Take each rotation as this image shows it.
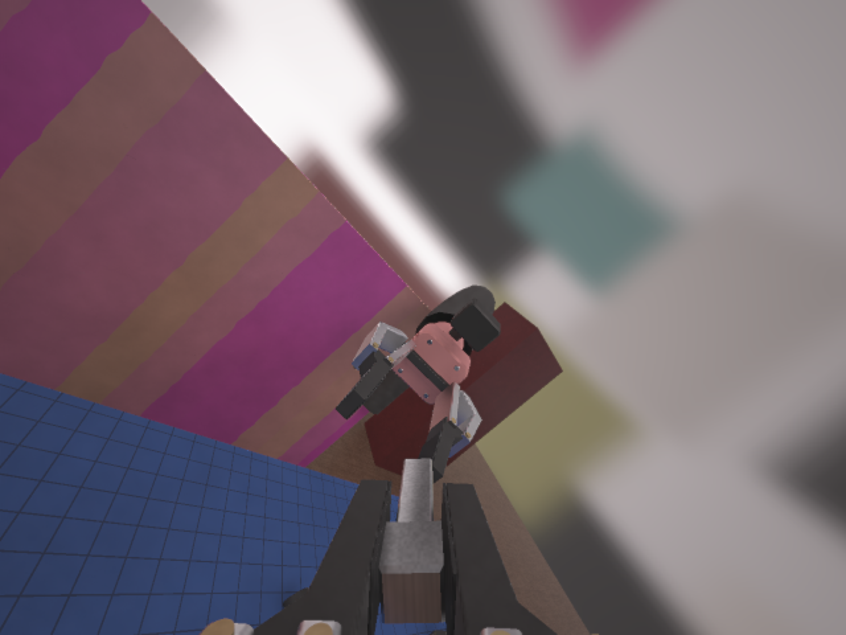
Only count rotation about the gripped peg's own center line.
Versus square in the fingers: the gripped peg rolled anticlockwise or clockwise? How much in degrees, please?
anticlockwise, 5 degrees
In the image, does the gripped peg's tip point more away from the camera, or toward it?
away
